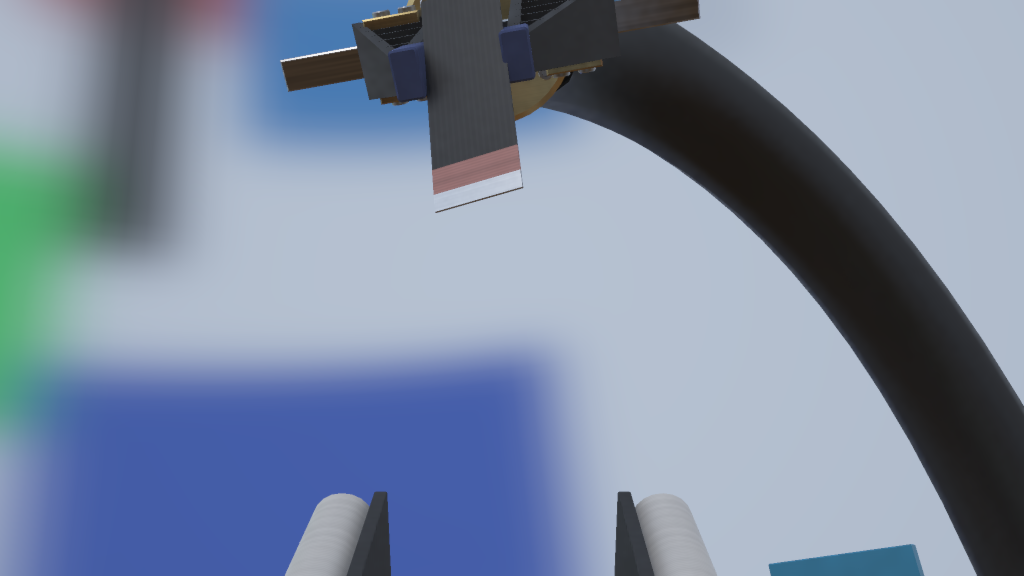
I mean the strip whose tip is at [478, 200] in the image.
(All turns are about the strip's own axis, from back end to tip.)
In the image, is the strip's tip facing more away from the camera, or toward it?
toward
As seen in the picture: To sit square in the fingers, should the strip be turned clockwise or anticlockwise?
clockwise
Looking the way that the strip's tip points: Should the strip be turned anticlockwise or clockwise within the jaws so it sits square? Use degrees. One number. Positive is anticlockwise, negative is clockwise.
13
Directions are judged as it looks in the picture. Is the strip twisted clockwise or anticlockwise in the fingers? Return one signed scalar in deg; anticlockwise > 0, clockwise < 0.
13
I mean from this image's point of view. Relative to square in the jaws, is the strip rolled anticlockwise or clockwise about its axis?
anticlockwise
